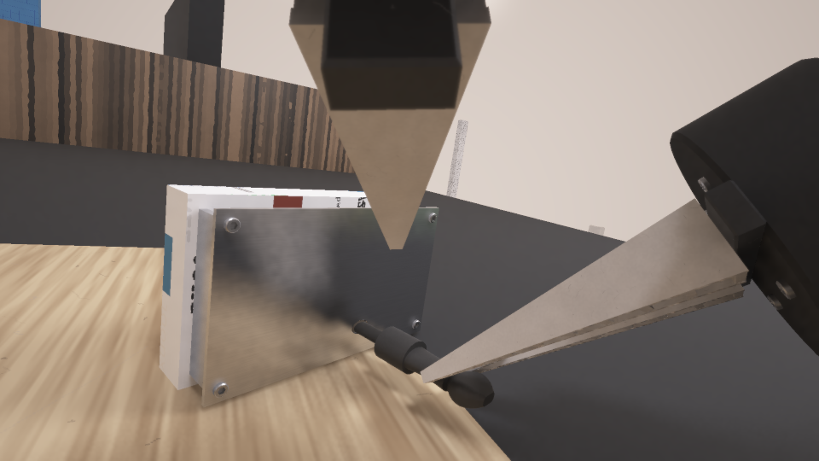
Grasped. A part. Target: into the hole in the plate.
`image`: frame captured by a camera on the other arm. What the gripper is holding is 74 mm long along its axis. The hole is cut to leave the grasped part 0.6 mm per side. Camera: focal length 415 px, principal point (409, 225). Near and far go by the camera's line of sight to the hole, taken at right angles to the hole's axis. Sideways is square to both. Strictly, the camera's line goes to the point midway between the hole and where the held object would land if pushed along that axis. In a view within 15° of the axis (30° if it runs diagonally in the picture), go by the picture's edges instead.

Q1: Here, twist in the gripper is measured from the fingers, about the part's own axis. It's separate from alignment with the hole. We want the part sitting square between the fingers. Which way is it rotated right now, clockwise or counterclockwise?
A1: Right now it's rotated counterclockwise, by 16°.
